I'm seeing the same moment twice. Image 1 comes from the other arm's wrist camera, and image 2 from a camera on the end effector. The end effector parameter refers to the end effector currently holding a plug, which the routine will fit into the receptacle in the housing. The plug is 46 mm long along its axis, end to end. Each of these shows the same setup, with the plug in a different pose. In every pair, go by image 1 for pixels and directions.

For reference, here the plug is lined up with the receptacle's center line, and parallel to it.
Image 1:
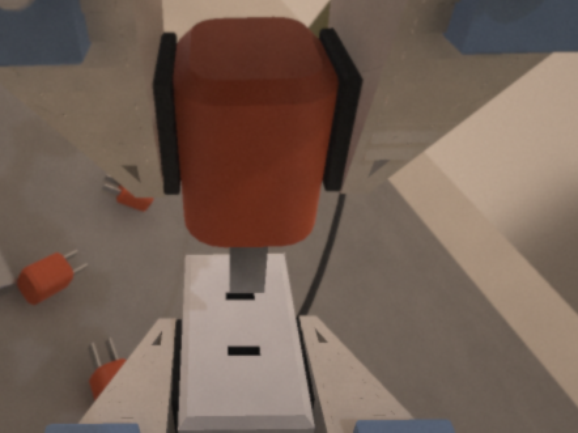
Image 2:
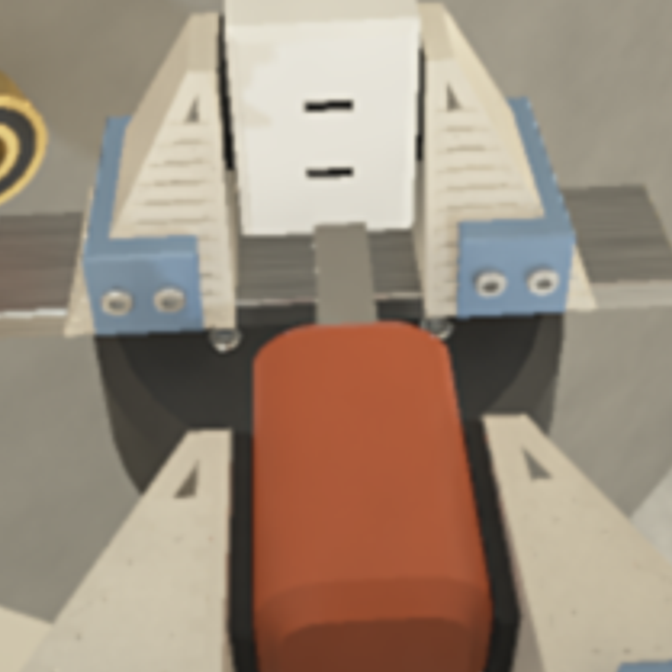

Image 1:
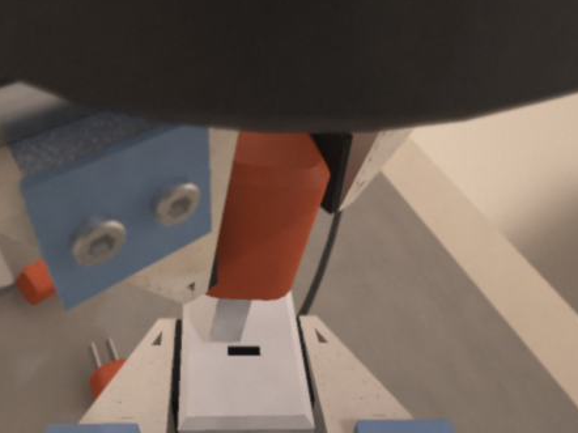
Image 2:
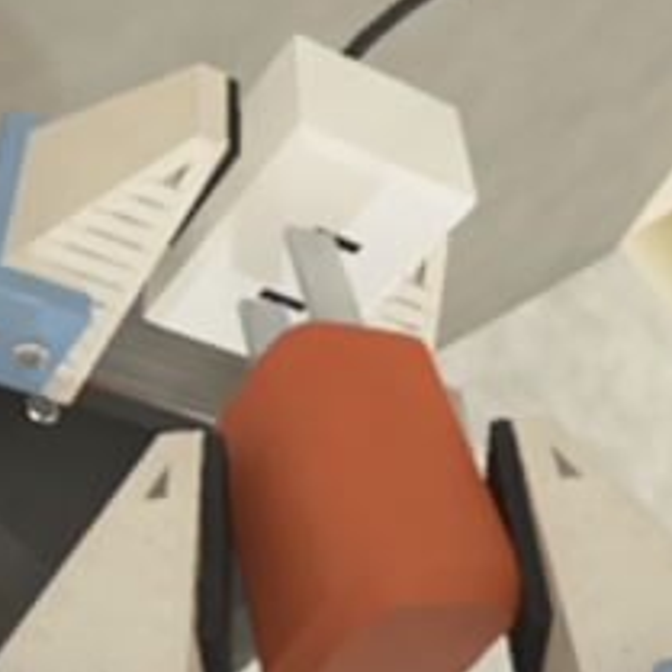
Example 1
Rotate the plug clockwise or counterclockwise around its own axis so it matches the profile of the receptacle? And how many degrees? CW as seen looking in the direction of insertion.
clockwise, 3.7 deg
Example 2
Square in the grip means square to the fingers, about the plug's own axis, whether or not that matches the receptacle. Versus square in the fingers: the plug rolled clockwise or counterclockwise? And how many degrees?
clockwise, 29.8 deg
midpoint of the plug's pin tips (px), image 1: (221,313)

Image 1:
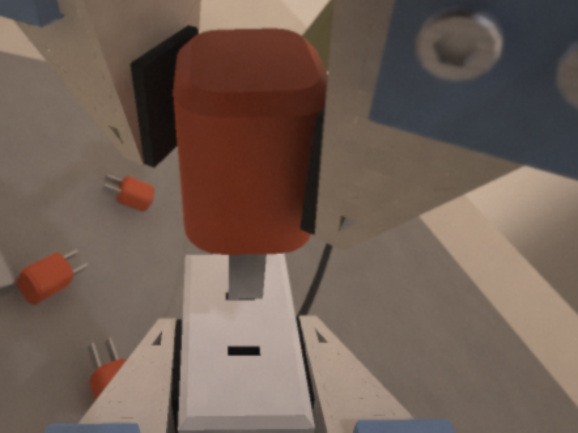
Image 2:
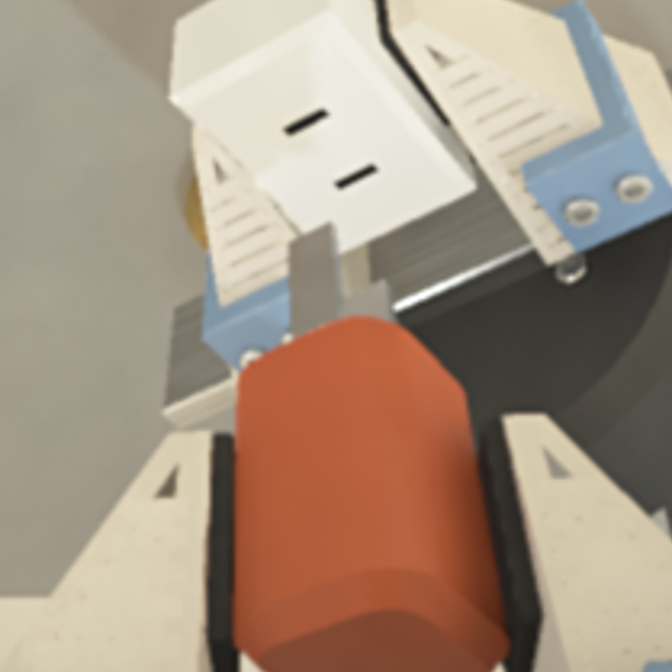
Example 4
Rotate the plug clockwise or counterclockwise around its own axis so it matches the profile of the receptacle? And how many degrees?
0.0 deg
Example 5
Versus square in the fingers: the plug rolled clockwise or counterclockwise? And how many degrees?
counterclockwise, 31.8 deg
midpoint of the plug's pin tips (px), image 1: (242,267)

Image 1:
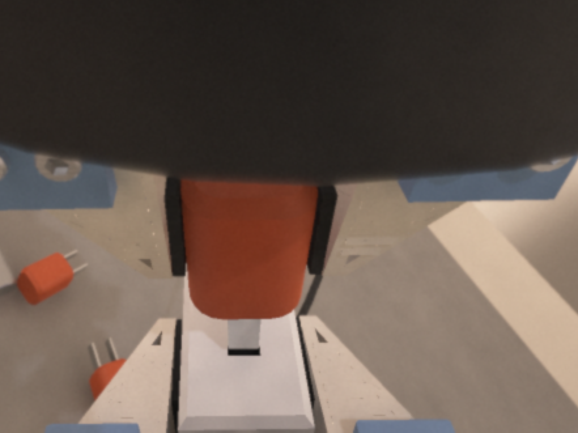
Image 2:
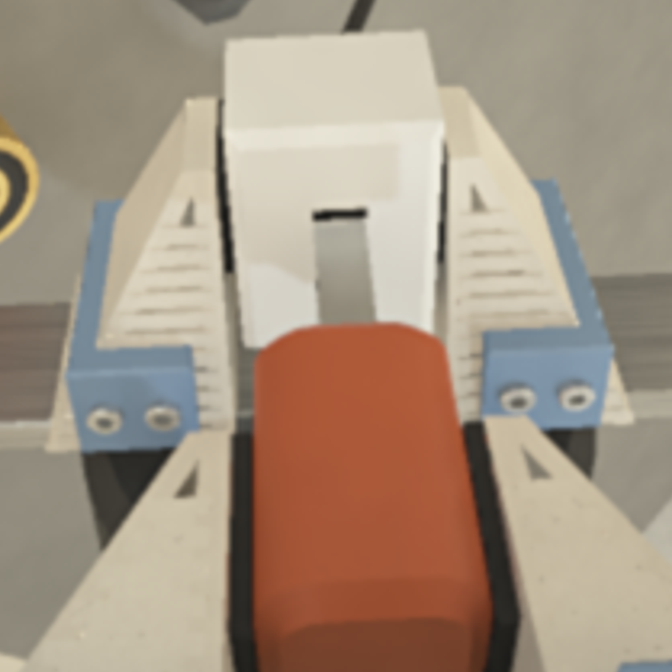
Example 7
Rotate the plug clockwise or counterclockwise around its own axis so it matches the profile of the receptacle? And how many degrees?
0.0 deg
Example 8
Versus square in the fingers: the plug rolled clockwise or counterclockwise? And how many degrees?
0.0 deg
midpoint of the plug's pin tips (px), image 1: (240,317)
